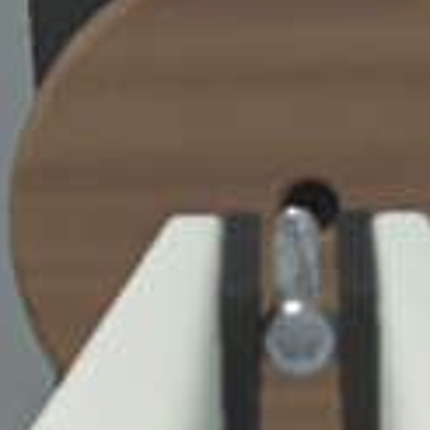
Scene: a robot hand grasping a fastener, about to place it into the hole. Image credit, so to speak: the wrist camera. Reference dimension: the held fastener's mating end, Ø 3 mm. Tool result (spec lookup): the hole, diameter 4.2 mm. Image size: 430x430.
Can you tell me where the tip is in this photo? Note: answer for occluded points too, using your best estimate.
(296, 229)
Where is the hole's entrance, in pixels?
(310, 210)
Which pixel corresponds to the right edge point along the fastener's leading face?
(317, 229)
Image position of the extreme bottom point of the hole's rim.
(310, 238)
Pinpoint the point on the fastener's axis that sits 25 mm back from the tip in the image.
(299, 341)
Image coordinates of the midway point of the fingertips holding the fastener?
(298, 280)
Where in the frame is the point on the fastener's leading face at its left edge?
(275, 229)
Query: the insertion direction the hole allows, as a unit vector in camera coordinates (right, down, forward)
[0.12, -0.24, 0.96]
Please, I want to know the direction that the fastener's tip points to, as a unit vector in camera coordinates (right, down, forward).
[0.00, -0.29, 0.96]
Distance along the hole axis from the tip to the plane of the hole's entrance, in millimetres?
Can't tell exactly when looking along the axis: about 0 to 18 mm. A side view would settle it.
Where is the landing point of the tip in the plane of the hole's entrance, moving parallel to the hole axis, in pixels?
(309, 202)
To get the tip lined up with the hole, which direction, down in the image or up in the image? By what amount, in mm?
down, 1 mm
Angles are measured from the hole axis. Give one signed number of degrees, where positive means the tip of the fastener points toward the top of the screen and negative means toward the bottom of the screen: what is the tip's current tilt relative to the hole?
3.1
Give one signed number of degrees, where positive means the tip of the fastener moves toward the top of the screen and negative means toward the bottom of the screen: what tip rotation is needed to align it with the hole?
-3.1
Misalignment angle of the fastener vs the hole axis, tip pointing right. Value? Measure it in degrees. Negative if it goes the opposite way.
-6.6
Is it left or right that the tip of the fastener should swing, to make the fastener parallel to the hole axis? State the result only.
right
